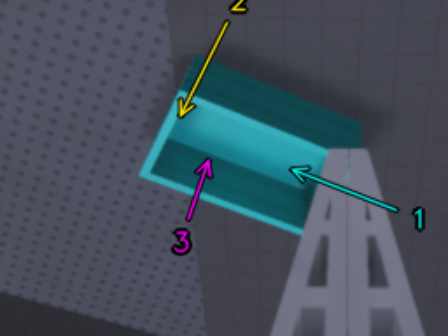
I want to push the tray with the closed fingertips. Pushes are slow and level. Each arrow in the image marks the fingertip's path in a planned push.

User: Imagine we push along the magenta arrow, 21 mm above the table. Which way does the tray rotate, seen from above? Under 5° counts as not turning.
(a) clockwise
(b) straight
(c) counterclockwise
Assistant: a
